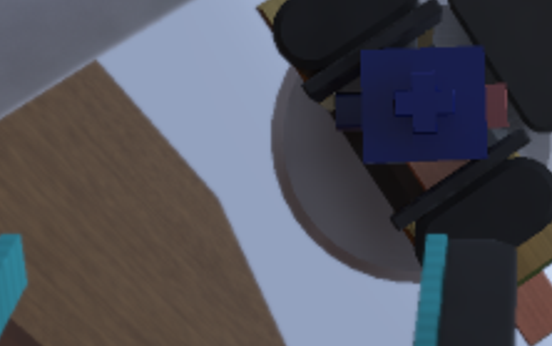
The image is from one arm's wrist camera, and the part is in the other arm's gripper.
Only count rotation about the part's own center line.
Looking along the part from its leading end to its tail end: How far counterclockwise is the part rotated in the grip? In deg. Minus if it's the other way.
-32
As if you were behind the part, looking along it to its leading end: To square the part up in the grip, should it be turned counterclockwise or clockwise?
clockwise
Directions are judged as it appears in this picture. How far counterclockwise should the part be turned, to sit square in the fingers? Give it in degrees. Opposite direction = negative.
32
